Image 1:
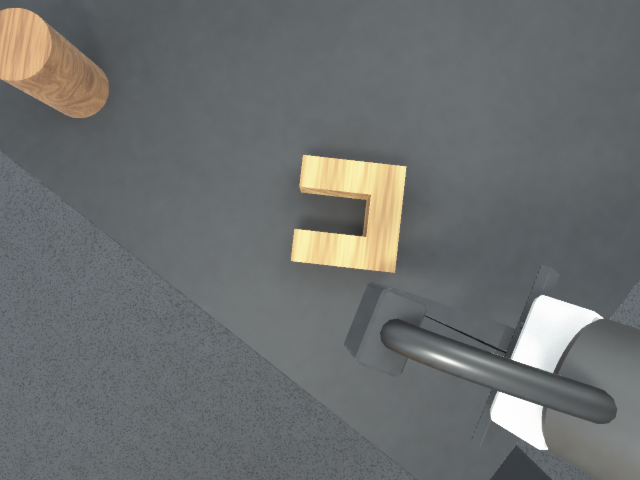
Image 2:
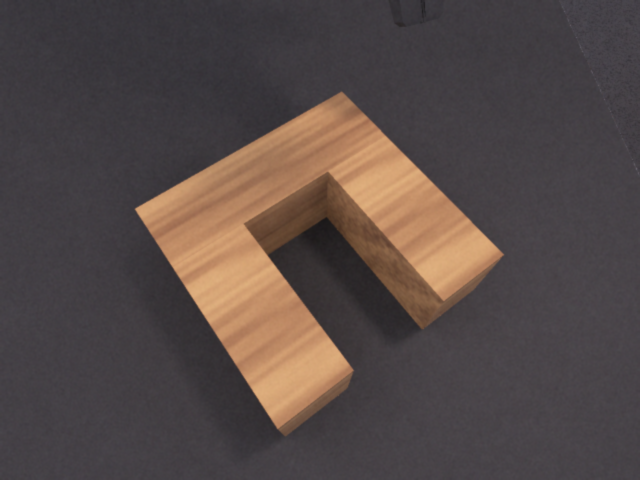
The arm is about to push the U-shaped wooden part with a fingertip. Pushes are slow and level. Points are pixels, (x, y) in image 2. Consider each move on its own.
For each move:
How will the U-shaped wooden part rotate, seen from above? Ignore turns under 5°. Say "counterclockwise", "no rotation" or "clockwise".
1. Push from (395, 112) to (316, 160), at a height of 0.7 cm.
counterclockwise
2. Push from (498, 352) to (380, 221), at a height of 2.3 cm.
counterclockwise
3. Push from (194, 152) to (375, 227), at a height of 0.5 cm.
clockwise
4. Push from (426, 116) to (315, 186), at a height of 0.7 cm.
counterclockwise
